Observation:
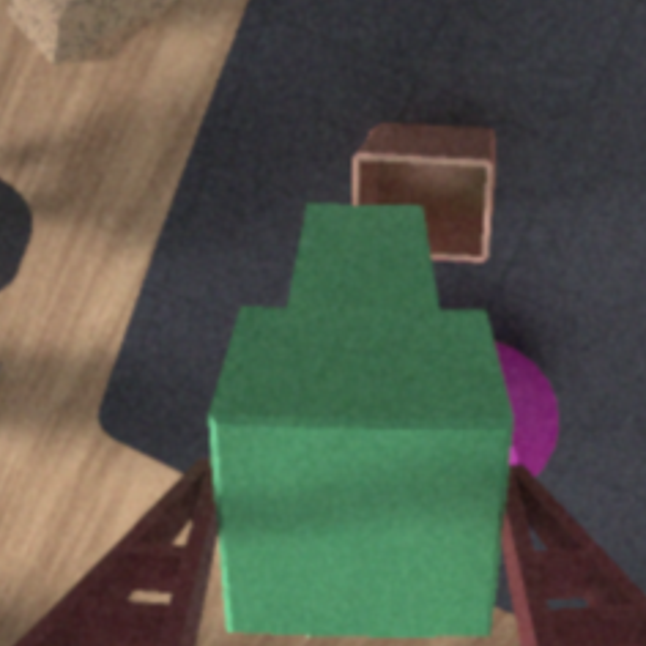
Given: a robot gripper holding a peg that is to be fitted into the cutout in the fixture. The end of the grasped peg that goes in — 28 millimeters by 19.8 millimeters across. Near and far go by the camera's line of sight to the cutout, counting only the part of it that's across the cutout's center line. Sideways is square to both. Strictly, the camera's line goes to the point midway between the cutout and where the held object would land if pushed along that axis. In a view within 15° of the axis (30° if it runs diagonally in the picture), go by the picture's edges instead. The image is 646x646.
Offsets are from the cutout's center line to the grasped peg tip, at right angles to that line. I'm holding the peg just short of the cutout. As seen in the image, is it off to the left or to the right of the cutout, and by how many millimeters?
To the left, 9.6 mm
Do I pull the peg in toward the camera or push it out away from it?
Pull it in toward the camera, 12.6 mm.
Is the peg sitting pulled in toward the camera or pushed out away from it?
Pushed out away from the camera, 12.6 mm.
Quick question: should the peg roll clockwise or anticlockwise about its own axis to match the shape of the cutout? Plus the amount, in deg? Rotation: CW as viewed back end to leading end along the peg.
0°
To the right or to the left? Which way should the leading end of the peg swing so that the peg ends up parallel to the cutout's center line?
right
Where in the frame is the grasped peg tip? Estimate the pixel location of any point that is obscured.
(364, 243)
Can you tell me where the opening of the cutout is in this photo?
(421, 208)
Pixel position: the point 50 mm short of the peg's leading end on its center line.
(362, 332)
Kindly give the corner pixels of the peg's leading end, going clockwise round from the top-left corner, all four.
(307, 203), (422, 206), (419, 281), (307, 279)
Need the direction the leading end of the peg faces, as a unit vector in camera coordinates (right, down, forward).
[-0.02, -0.25, 0.97]
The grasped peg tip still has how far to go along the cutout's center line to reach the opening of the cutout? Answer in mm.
4.0 mm
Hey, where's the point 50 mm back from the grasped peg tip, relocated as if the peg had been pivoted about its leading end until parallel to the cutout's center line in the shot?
(325, 321)
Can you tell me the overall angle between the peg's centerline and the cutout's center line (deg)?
9°
